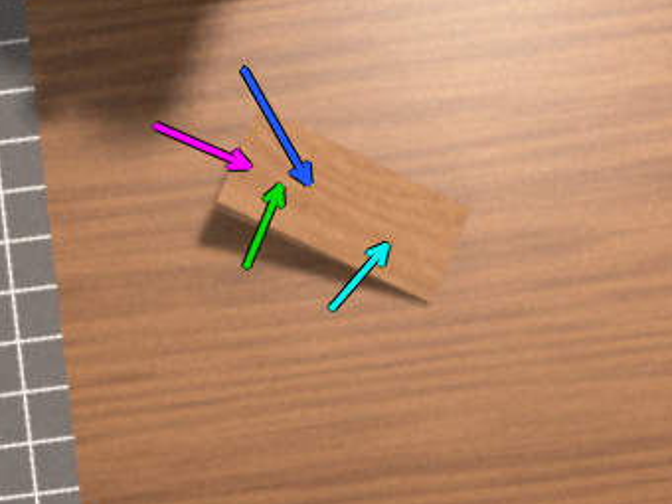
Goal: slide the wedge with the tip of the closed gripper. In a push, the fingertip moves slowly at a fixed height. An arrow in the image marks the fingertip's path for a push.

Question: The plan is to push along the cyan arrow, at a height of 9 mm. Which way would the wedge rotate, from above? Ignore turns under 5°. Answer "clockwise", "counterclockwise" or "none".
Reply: counterclockwise
